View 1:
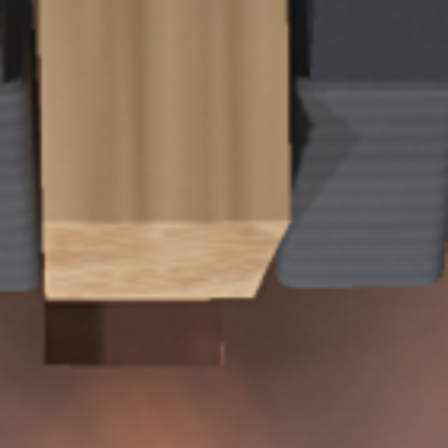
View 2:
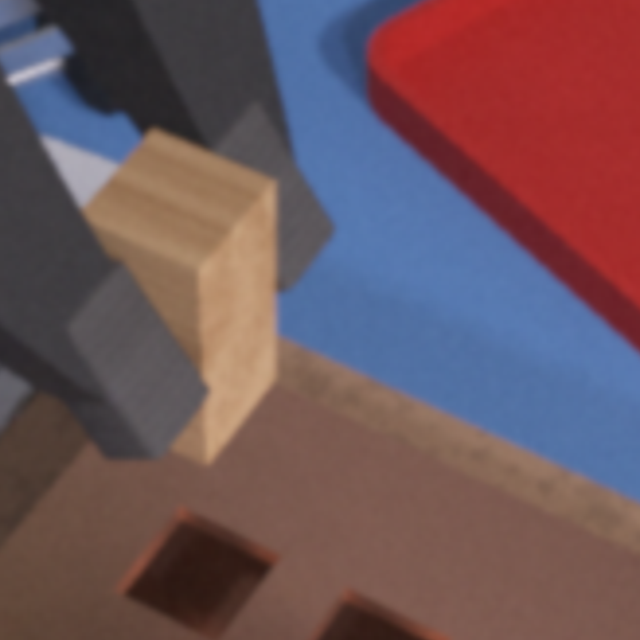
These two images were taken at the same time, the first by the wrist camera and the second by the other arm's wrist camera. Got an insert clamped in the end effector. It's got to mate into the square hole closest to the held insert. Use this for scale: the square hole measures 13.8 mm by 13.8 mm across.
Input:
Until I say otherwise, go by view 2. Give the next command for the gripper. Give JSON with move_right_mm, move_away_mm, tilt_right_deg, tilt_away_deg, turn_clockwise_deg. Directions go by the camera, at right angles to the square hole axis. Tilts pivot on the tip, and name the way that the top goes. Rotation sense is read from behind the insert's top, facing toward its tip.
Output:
{"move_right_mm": -0.2, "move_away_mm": -1.2, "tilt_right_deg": -1, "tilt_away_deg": -1, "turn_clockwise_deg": 1}
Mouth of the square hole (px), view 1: (133, 276)
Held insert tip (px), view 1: (147, 195)
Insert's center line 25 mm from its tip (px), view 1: (162, 113)
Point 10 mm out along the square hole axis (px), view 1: (132, 255)
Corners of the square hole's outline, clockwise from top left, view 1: (44, 186), (223, 188), (222, 366), (43, 365)
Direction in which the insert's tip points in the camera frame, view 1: [-0.04, 0.01, 1.00]
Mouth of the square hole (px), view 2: (198, 572)
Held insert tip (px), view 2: (185, 395)
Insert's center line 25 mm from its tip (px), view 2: (176, 226)
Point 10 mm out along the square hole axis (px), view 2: (194, 521)
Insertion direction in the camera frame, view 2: [-0.02, 0.58, 0.81]
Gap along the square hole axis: 30.4 mm
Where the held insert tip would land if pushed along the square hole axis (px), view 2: (199, 563)
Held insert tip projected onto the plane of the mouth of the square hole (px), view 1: (148, 269)

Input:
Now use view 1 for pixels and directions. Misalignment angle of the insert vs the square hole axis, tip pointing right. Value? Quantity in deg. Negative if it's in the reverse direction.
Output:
-2

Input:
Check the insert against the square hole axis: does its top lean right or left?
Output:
Right
